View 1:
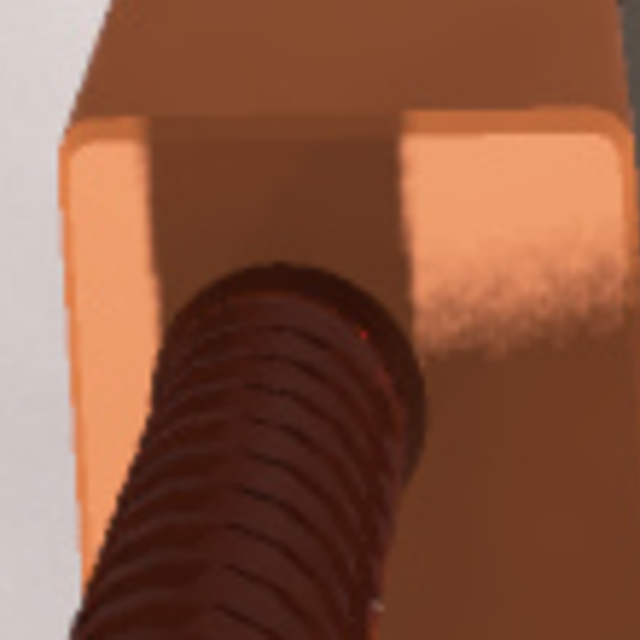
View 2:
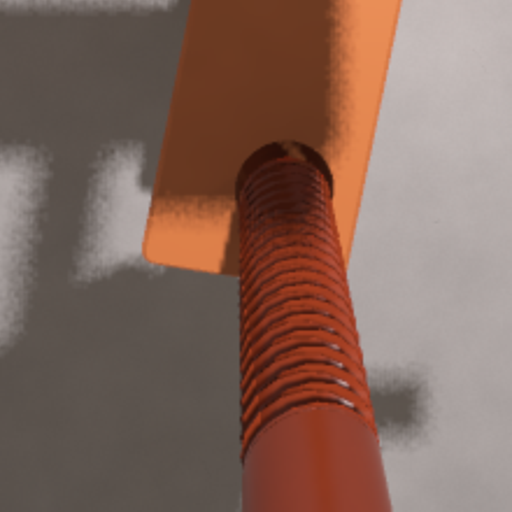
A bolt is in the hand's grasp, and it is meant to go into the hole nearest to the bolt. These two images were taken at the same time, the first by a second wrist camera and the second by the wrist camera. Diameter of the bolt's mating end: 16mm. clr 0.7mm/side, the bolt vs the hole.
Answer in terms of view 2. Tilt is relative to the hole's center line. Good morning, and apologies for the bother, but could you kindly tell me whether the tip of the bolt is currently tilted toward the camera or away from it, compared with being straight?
Toward
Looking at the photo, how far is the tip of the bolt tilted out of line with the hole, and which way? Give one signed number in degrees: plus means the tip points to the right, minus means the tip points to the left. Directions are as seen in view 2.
-3°
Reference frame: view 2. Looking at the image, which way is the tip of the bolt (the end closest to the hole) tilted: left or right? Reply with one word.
left
